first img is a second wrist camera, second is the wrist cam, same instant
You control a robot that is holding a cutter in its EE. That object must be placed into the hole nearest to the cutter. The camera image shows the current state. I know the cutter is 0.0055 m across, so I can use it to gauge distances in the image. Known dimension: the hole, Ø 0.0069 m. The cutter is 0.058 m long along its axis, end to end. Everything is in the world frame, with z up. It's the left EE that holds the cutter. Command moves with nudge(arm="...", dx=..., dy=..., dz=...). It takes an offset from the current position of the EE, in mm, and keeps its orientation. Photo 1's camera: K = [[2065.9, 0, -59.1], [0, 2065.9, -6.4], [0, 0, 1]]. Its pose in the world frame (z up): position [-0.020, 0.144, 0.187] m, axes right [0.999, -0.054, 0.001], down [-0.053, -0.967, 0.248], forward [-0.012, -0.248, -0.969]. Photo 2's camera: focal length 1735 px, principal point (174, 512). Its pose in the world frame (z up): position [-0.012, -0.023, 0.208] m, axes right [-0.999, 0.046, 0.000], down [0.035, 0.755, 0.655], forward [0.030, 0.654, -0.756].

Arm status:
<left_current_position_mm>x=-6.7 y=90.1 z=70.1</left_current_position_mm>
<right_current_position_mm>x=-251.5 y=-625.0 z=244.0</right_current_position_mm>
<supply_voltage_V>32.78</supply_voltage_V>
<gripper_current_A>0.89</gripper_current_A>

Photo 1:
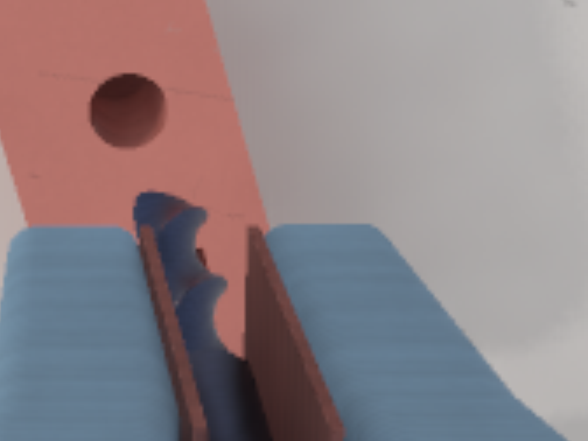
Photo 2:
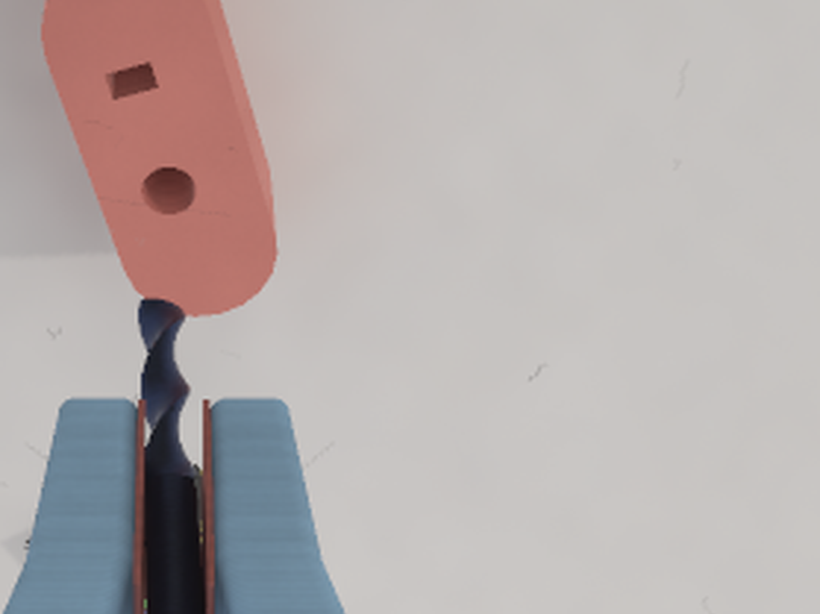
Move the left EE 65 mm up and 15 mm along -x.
nudge(arm="left", dx=-15.0, dy=0.0, dz=65.0)

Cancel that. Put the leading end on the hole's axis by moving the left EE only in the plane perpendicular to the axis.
nudge(arm="left", dx=-0.8, dy=-0.3, dz=0.0)
